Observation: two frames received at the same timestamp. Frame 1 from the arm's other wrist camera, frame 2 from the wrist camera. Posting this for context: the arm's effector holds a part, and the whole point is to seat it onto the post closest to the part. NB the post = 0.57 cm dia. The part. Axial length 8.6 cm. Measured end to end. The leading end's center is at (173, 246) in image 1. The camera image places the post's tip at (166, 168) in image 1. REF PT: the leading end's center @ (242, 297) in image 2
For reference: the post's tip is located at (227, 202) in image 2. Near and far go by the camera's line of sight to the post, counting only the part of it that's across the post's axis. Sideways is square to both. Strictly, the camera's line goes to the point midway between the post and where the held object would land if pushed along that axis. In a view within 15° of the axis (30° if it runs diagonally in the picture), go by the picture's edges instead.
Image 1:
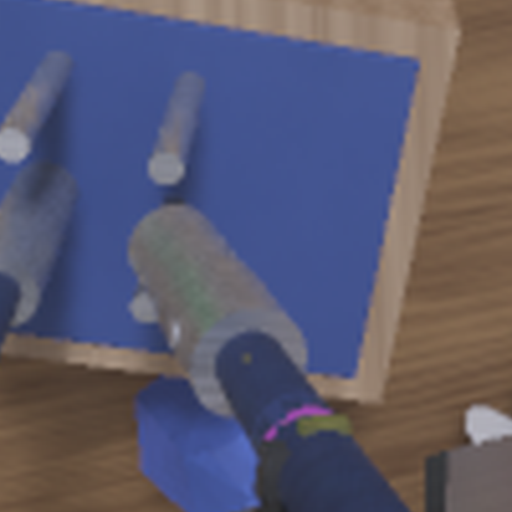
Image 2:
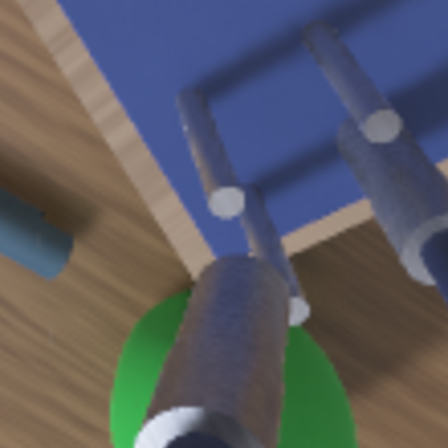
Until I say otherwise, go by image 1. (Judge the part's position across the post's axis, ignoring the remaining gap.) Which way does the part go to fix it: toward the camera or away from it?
Away from the camera, 2.1 mm.
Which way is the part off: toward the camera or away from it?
Toward the camera, 2.1 mm.
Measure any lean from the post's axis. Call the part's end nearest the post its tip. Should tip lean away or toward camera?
toward
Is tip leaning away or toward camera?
away
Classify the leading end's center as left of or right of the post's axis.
right
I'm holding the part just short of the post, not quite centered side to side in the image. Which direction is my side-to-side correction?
Leftward.
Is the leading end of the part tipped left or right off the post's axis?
left
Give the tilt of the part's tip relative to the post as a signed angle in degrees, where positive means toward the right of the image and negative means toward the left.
-16°
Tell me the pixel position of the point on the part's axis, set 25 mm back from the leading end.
(215, 312)
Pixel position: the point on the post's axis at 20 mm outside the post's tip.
(150, 222)
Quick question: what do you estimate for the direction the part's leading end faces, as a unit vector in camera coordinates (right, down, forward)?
[-0.38, -0.27, 0.89]
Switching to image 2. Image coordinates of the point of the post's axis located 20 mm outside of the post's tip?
(252, 273)
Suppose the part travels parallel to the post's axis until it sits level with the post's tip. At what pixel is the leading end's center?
(205, 187)
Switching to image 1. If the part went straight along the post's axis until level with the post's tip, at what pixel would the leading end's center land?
(193, 163)
